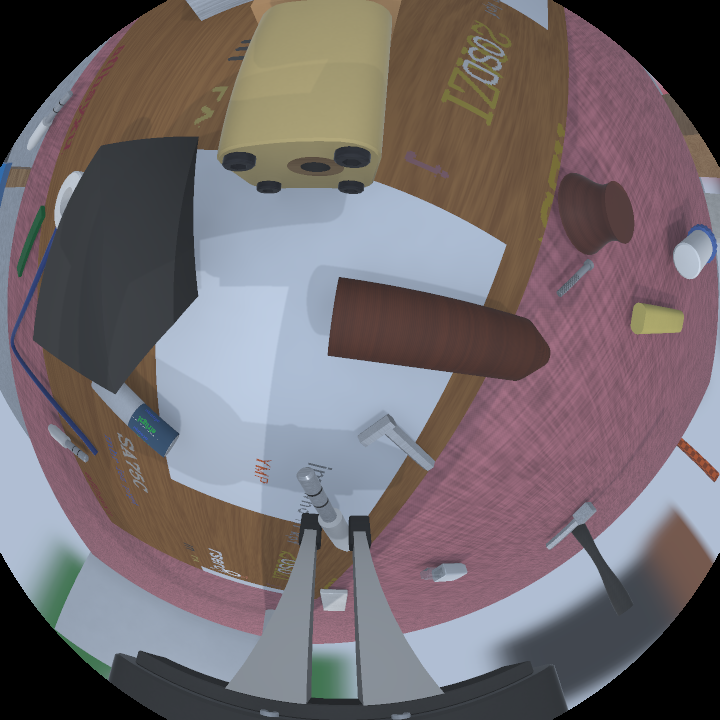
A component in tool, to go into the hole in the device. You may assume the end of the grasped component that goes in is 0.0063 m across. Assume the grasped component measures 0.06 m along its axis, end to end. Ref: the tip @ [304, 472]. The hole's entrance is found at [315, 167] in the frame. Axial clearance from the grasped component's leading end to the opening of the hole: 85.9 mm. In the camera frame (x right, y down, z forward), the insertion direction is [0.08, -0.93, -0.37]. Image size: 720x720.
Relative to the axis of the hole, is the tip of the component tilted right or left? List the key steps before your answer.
Tip at [304, 472]
50 mm back along its center line: [342, 537]
If it were straight, that would be at [311, 540]
The difference has a component of 30.8 px right
At about 2.15 px/mm, that's 30.8 / 2.15 = 14.3 mm
Its tail end leans asin(14.3 / 50) = 17° that way, so its tip points left
=> Left
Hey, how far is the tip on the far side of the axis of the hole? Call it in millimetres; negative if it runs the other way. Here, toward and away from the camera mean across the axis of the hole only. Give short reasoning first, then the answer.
Tip at [304, 472], hole at [315, 167]
Gap along the axis ≈ 85.9 mm
Pushed straight in, it lands at [308, 170]
Its miss has a component of 4.0 px to the far side
Scale that way ≈ 1.46 px/mm
Offset = 4.0 / 1.46 = 2.7 mm
=> 2.7
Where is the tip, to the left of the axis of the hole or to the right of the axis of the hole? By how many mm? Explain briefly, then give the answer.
Tip at [304, 472], hole at [315, 167]
Gap along the axis ≈ 85.9 mm
Pushed straight in, it lands at [308, 170]
Its miss has a component of 6.6 px left
Scale that way ≈ 4.51 px/mm
Offset = 6.6 / 4.51 = 1.5 mm
=> 1.5 mm left
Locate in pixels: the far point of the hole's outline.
[314, 171]
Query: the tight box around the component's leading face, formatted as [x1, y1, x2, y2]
[298, 467, 310, 477]
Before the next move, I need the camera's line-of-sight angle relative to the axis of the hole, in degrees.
69
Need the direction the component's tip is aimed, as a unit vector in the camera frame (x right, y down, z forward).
[-0.21, -0.89, -0.40]
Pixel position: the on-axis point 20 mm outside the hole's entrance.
[307, 253]
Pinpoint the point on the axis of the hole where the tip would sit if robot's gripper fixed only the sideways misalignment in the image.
[309, 477]
